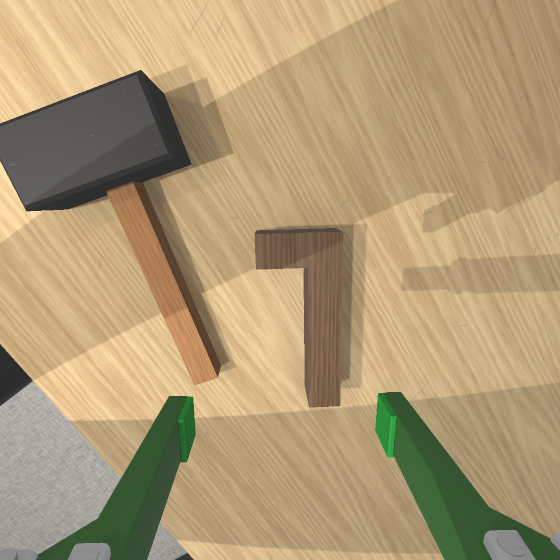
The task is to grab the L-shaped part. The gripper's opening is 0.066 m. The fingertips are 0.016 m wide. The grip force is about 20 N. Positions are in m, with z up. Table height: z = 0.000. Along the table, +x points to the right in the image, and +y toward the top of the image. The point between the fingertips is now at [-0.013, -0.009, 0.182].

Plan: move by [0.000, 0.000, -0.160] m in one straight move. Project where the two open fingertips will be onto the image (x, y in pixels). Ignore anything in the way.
[236, 294] and [315, 293]

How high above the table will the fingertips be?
0.022 m

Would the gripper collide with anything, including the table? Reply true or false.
true

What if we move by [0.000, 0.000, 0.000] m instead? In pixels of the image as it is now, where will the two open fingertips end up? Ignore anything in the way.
[196, 415] and [377, 411]

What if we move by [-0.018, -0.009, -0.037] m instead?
[175, 383] and [314, 381]
